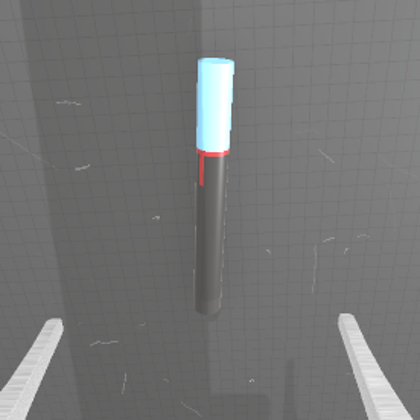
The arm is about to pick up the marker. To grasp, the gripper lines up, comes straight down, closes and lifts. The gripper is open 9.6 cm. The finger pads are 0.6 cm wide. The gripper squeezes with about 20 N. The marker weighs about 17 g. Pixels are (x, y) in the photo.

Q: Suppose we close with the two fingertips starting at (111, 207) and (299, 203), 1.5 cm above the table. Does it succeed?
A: No.
